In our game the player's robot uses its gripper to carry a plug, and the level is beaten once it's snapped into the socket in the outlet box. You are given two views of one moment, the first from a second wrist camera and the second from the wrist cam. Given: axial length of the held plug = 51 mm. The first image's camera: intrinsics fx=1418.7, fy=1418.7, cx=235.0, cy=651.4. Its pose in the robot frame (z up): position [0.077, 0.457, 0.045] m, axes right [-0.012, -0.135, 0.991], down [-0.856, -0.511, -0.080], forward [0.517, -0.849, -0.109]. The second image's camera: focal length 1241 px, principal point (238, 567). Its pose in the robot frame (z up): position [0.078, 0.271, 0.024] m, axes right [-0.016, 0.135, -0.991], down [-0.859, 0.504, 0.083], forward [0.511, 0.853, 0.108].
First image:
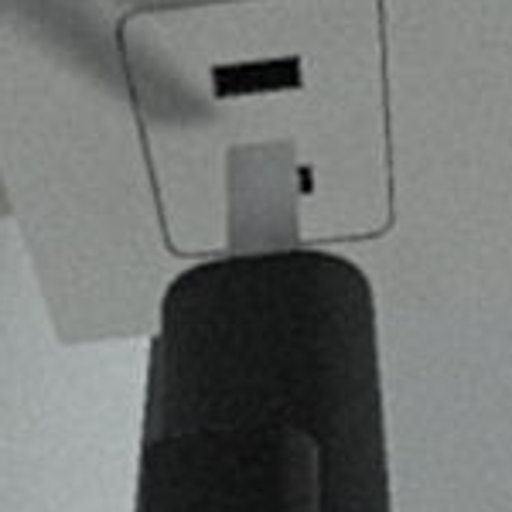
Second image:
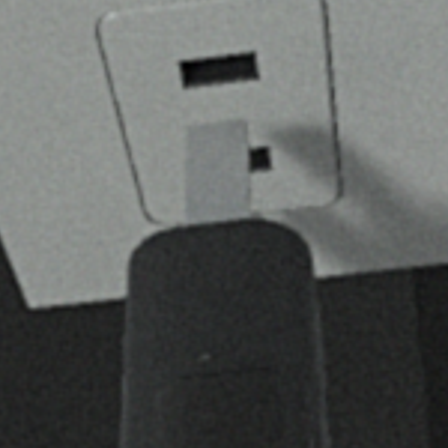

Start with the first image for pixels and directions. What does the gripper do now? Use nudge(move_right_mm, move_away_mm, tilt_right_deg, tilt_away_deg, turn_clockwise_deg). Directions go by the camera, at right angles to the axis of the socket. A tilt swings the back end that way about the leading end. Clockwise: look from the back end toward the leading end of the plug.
nudge(-0.2, -0.5, 0, 0, 0)
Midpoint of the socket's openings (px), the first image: (264, 132)
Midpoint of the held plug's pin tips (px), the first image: (269, 201)
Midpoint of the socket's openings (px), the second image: (227, 118)
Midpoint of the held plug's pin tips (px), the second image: (225, 172)
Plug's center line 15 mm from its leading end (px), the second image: (227, 274)
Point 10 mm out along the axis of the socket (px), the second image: (228, 180)
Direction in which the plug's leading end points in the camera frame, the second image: [-0.02, -0.86, 0.51]
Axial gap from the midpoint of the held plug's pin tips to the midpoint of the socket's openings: 9.2 mm
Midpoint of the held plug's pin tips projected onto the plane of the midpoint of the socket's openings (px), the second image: (225, 114)
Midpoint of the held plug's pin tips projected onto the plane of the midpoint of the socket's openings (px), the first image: (267, 136)
